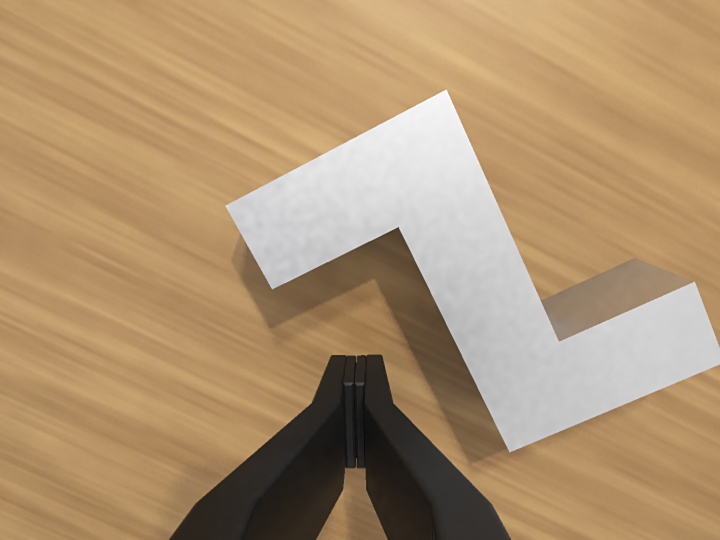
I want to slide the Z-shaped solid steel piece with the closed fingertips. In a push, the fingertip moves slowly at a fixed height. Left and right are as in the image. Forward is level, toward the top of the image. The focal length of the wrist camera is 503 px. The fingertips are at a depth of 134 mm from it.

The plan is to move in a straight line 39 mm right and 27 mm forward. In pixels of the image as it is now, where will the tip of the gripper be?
[512, 298]

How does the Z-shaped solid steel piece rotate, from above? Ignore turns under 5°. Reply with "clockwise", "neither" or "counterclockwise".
counterclockwise

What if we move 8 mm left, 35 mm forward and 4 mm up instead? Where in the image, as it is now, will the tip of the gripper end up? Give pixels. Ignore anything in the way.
[324, 268]
